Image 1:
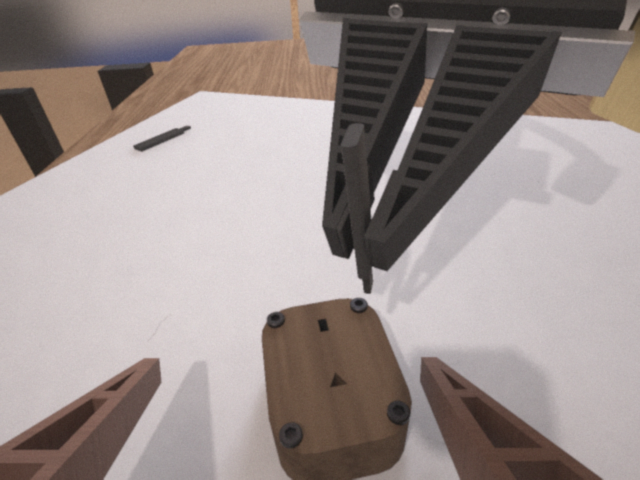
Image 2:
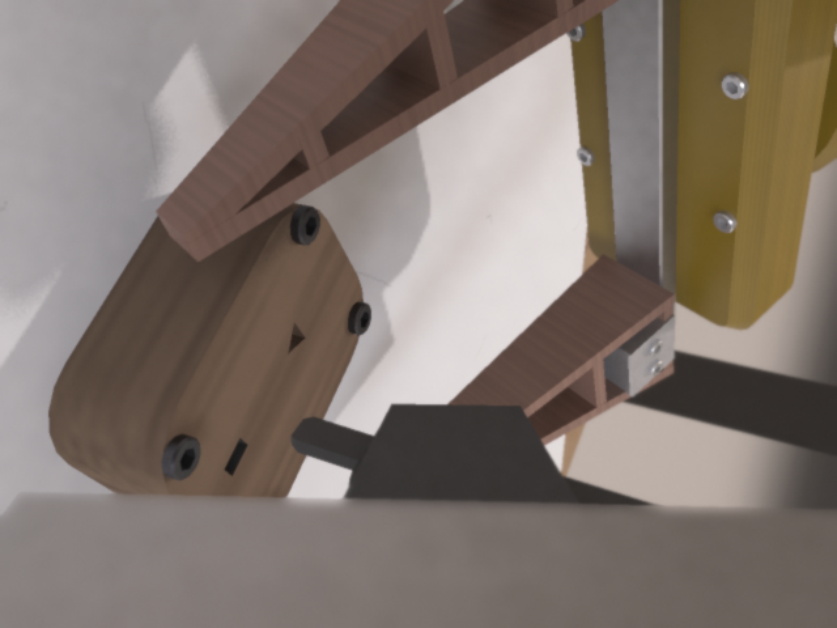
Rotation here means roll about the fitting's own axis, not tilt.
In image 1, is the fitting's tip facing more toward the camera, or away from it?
away
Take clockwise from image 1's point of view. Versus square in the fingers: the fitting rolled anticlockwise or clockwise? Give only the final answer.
anticlockwise
